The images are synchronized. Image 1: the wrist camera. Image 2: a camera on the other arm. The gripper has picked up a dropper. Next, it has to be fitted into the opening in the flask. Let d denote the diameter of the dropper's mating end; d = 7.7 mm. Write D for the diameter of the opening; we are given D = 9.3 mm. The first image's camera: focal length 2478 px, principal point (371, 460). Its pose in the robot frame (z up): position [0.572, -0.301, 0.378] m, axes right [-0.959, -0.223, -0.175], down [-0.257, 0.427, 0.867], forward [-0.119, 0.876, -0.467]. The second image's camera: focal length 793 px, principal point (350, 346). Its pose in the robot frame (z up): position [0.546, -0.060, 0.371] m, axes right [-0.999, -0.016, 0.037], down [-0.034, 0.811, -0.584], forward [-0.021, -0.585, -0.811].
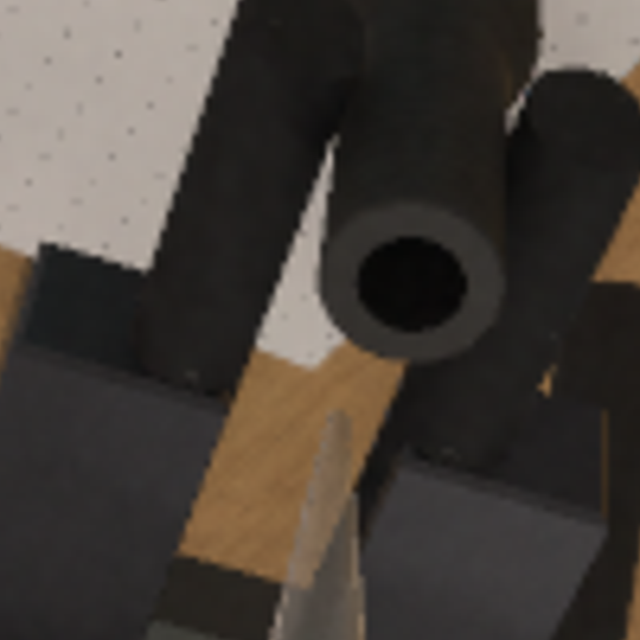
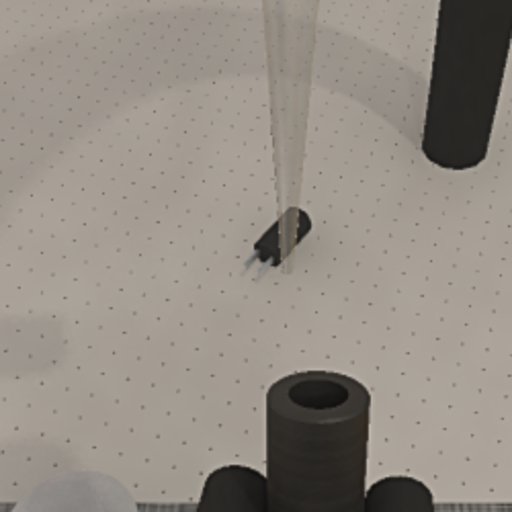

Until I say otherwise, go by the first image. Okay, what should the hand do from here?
Tilt the dropper's rear end 3° away from the camera, pivoting on its tip. Move the dropper 5.0 mm right and 0.7 mm towards the camera. Then push it straight in.

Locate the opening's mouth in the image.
(411, 285)

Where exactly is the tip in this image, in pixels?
(337, 417)

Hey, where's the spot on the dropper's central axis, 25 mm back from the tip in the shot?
(322, 597)

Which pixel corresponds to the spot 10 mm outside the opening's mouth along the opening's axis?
(407, 346)

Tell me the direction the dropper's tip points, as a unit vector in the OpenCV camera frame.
[0.03, -0.51, 0.86]

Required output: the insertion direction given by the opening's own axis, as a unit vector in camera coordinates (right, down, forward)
[0.05, -0.56, 0.83]

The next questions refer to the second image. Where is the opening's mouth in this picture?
(318, 393)

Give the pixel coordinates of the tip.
(287, 272)

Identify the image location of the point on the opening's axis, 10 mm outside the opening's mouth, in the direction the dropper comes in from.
(320, 334)

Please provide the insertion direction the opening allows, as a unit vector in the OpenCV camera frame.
[-0.04, 0.90, 0.44]

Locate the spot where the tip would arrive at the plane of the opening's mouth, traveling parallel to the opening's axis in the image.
(286, 398)

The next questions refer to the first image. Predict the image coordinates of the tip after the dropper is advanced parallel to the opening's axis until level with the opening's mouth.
(351, 286)

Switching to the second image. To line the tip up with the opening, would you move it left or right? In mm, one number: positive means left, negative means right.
-4.8

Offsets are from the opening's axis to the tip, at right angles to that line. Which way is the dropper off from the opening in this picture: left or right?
left
